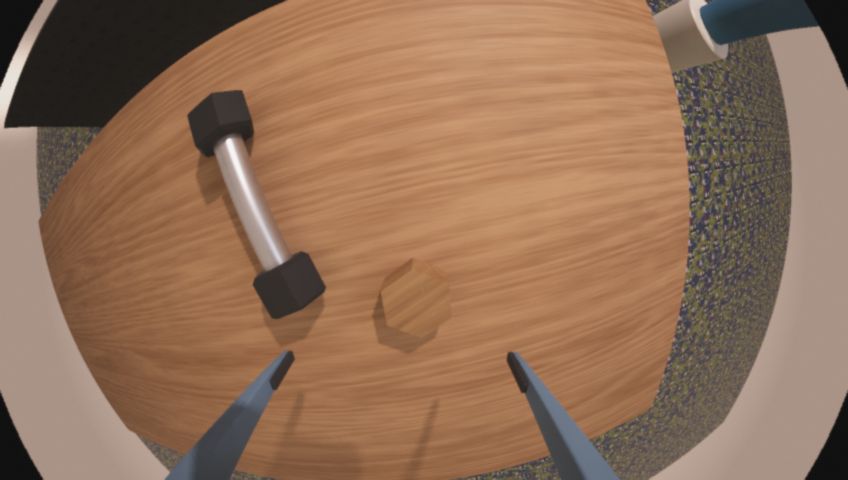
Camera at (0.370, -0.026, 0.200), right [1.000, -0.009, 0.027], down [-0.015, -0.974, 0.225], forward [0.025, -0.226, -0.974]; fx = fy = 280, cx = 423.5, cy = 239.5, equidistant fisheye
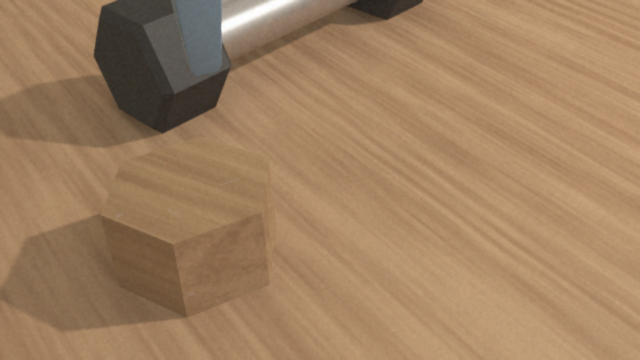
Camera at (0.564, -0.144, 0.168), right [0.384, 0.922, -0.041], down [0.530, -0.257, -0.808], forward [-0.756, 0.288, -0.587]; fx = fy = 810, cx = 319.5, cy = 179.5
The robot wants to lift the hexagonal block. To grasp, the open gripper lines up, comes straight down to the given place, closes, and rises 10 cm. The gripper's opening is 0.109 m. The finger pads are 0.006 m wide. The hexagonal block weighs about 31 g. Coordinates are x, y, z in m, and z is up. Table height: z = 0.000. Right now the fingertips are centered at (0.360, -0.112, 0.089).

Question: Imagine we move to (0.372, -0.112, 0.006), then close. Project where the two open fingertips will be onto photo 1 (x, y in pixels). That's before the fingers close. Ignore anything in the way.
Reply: (349, 292) and (490, 290)

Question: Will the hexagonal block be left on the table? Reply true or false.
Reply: false

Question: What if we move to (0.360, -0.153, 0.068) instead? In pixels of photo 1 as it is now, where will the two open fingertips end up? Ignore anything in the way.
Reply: (319, 387) and (489, 388)

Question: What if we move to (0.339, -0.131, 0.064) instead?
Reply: (286, 354) and (459, 360)

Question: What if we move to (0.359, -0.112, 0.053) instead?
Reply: (313, 322) and (489, 321)

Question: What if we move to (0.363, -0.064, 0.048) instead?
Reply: (312, 245) and (499, 244)

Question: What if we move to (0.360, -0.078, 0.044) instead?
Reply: (312, 267) and (490, 265)

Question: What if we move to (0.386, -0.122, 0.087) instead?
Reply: (346, 372) and (547, 362)

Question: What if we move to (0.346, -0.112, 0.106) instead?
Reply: (258, 371) and (487, 381)

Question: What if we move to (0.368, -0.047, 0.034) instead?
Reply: (325, 213) and (501, 211)
